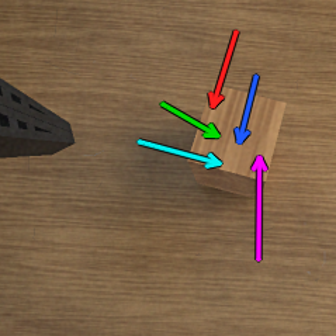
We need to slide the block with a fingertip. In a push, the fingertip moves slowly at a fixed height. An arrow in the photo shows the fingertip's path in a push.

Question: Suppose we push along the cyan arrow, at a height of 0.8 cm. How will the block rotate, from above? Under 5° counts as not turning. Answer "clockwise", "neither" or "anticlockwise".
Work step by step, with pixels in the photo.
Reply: The push goes from (139, 141) to (219, 163).
In the photo, it goes mostly right.
The center of mass is at (237, 146). Projected to the push's height, it's at (237, 156).
The push's line passes below the center of mass.
Pushing right, below the center of mass, turns it counterclockwise.
Answer: anticlockwise
